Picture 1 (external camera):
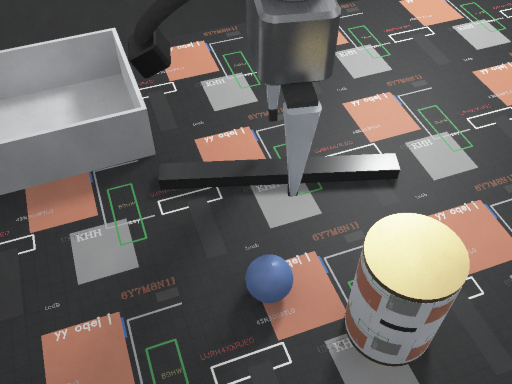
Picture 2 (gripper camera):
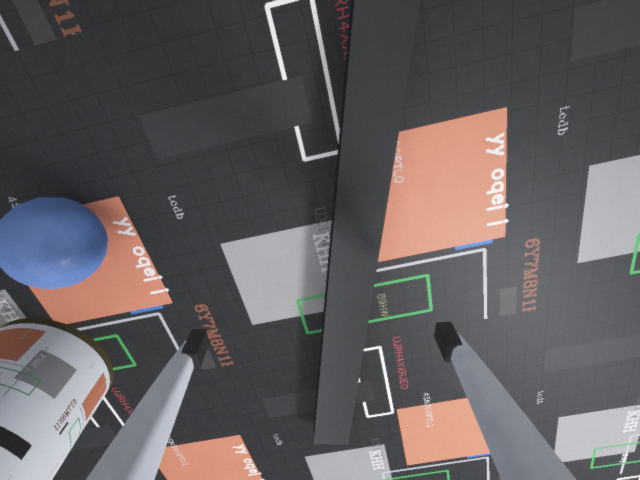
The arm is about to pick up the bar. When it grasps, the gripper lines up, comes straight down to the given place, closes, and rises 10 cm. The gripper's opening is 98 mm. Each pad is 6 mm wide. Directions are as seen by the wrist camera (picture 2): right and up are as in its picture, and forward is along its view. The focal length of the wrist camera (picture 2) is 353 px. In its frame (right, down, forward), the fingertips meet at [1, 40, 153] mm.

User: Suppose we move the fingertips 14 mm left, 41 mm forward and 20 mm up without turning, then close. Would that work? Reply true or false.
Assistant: true

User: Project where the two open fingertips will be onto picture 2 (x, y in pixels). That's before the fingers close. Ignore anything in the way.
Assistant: [207, 279] and [385, 274]

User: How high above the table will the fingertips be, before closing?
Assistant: 3 mm

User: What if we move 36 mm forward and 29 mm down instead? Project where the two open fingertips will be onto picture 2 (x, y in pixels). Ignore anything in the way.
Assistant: [229, 371] and [412, 366]

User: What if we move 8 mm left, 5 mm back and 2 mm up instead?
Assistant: [186, 335] and [420, 328]
